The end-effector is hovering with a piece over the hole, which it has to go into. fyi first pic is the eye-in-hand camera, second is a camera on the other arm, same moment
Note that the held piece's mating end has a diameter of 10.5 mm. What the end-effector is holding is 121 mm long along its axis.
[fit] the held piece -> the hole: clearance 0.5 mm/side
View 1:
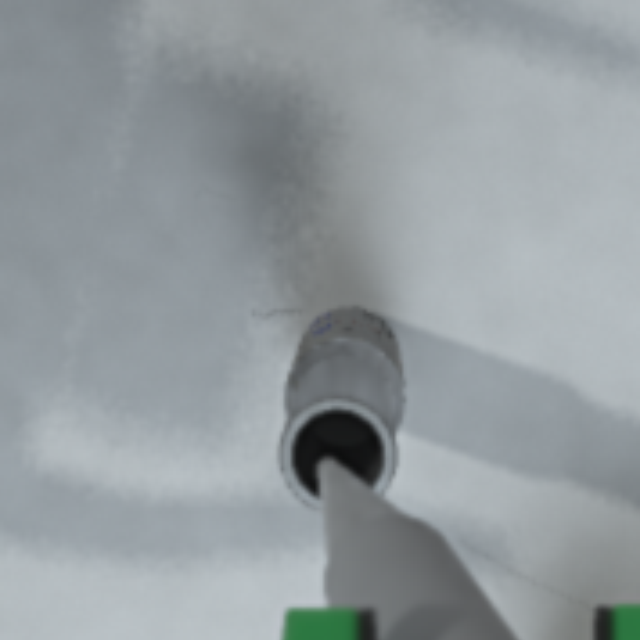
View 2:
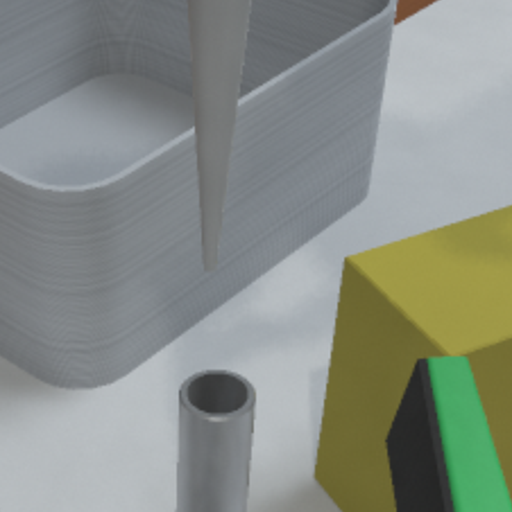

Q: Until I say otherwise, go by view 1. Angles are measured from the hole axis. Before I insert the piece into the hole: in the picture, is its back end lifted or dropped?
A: Dropped
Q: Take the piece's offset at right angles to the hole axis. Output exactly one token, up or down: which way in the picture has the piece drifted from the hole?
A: up
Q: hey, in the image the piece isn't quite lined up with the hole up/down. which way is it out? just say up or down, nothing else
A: up
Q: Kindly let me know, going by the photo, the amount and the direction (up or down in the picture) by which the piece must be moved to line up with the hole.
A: Down, 3 mm
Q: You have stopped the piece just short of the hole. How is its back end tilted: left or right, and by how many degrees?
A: Right, 7°
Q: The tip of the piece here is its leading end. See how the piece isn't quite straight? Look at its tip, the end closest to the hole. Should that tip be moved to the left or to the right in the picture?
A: Right
